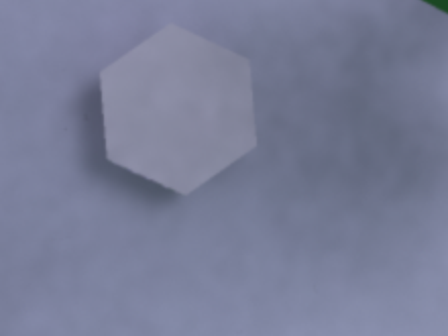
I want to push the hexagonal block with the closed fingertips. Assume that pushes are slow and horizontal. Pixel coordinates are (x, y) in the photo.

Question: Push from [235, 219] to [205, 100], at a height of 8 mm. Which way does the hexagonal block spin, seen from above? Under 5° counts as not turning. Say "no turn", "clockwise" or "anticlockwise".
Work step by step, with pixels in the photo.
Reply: In the photo, it goes mostly up.
The center of mass is at [177, 111].
The push's line passes right of the center of mass.
Pushing up, right of the center of mass, turns it counterclockwise.
Answer: anticlockwise
